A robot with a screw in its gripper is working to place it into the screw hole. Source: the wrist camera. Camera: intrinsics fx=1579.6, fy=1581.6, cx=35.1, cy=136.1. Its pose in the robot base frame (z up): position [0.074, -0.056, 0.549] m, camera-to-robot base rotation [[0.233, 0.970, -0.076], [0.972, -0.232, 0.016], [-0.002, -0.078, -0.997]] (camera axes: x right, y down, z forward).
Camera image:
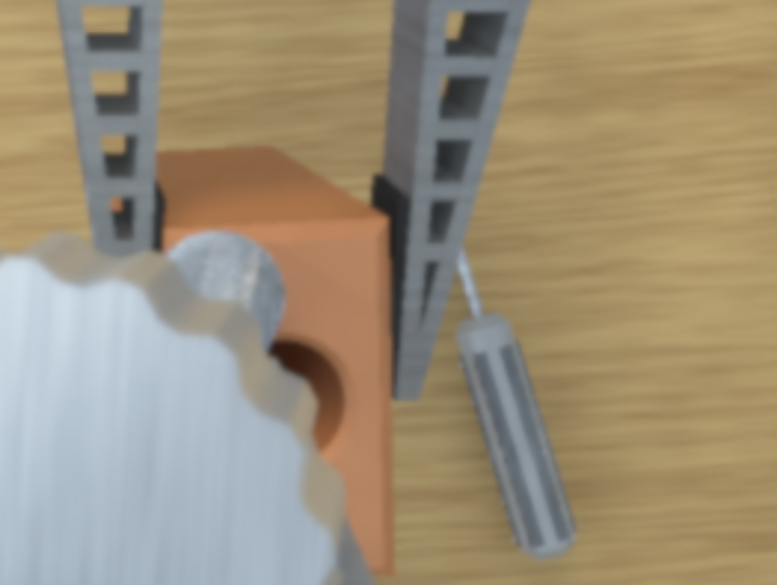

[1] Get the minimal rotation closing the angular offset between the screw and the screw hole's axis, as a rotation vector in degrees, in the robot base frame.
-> [-15, 5, 3]

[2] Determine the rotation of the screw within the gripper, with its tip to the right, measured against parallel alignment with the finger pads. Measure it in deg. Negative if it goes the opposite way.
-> 15

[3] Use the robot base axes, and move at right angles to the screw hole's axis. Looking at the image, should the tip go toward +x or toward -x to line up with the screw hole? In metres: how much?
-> 0.0205 m +x

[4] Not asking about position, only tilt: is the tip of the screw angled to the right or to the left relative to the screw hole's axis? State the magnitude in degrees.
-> 17 deg right

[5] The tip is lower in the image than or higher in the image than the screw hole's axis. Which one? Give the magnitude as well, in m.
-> 0.0189 m higher

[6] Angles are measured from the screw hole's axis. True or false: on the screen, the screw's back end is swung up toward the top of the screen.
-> True

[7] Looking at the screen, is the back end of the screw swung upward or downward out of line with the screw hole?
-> upward

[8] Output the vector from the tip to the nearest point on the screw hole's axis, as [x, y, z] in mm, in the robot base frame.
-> [20.5, 6.0, -4.1]
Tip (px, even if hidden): (220,293)
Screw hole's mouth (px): (282,406)
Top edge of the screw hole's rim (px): (283,342)
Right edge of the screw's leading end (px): (281,296)
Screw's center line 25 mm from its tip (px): (196,326)
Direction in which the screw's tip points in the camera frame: [0.24, -0.08, 0.97]
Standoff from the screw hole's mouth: 0.0053 m
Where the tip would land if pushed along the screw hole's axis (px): (215,286)
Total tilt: 17 deg
